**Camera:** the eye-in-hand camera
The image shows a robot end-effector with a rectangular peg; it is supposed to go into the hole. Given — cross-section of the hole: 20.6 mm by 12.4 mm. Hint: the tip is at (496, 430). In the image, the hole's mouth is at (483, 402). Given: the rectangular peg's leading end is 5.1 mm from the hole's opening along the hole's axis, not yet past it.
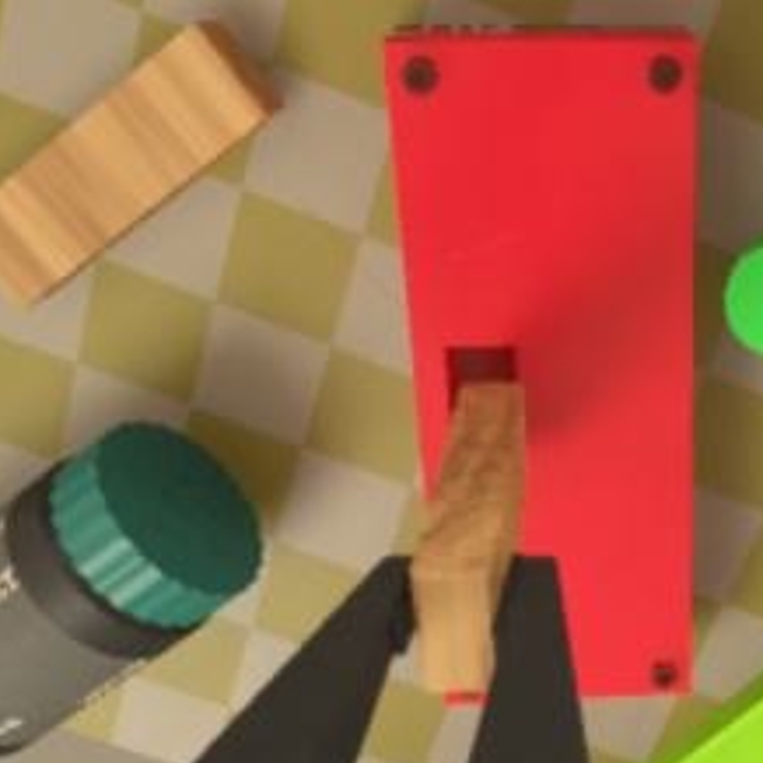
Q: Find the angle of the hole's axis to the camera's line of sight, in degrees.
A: 20.5 degrees
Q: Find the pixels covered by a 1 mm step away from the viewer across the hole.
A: 5.3
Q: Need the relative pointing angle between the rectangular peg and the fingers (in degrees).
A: 3.9 degrees
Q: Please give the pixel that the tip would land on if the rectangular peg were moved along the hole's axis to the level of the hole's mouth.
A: (497, 419)
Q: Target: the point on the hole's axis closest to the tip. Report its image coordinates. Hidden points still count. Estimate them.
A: (481, 412)
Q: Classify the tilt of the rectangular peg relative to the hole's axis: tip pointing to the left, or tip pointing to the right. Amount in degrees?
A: right, 1.3 degrees
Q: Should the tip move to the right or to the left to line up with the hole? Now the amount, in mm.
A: left, 2.9 mm
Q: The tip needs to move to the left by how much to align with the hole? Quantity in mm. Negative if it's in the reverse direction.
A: 2.9
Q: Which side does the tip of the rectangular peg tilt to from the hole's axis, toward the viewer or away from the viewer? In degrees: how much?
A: toward, 2.3 degrees
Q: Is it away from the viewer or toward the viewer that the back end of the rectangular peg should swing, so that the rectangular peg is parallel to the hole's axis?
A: toward
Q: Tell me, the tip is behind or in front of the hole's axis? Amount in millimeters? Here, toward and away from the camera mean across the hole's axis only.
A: behind, 2.9 mm
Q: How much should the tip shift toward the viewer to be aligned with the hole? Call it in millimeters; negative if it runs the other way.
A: 2.9
